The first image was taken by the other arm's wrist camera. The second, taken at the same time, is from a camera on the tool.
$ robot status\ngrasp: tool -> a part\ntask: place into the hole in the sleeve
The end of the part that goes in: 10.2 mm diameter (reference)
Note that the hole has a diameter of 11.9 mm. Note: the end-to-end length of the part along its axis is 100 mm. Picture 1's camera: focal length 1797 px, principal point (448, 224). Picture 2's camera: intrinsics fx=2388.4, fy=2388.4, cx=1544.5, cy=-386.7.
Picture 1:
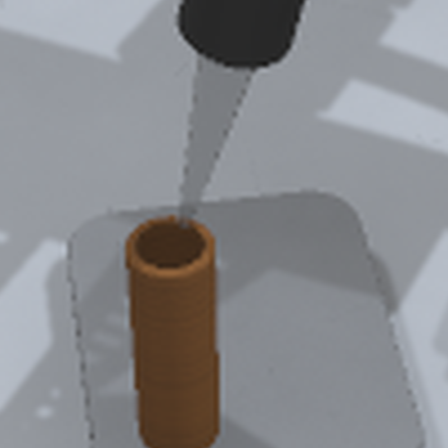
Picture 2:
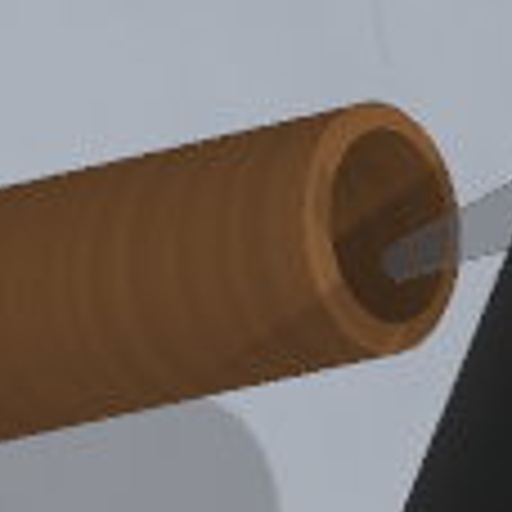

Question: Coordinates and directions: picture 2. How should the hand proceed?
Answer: Swing the part's tail end 8 degrees toward the bottom of the picture and 10 degrees away from the viewer, pivoting on its tip. Move the part 2.3 mm toward the top of the picture and 3.2 mm away from the viewer. Then push it straight in.
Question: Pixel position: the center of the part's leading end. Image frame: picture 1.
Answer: (183, 223)
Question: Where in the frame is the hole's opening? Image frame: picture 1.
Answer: (170, 244)
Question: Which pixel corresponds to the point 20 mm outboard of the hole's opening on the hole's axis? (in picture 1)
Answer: (166, 156)
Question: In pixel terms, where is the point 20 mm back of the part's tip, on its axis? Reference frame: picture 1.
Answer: (205, 142)
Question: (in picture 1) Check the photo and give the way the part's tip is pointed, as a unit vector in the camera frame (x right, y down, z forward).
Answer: [-0.28, 0.67, 0.69]
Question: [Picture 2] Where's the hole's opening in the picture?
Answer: (391, 224)
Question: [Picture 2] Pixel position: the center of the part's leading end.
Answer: (395, 263)
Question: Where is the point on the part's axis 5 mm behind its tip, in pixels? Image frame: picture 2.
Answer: (461, 236)
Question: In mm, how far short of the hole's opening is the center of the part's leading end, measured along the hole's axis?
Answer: 2.0 mm
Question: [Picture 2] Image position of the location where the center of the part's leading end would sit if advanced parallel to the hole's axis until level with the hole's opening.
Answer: (365, 270)
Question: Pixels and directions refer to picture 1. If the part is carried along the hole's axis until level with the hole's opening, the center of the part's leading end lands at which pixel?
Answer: (184, 231)
